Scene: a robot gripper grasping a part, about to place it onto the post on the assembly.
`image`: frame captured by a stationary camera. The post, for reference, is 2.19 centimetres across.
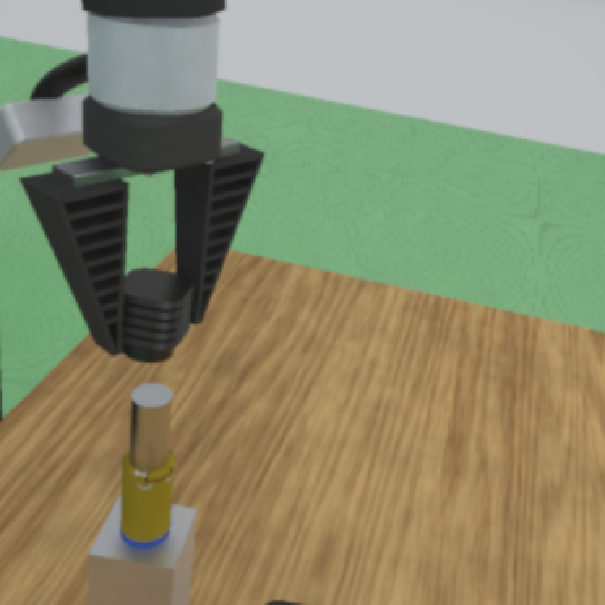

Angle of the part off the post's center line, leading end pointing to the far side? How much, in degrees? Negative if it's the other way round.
-4
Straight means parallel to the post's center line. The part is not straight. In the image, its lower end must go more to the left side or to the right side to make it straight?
right
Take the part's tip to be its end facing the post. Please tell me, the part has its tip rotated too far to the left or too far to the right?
Too far to the left.
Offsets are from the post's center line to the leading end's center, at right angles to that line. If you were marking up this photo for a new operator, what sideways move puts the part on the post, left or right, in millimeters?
Right, 3.4 mm
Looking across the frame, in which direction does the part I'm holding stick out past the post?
To the left.
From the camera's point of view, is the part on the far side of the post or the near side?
The near side
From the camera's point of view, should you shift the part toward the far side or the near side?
The far side
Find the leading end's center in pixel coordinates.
[147, 351]
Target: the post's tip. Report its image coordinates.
[152, 395]
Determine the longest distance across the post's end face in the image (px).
41
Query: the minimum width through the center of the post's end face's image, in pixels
24
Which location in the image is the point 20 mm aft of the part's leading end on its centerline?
[151, 317]
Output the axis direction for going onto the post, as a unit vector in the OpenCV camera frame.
[-0.14, 0.90, 0.41]
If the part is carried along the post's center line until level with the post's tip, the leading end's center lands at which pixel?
[145, 397]
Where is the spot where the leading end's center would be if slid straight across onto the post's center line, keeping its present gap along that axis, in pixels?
[154, 348]
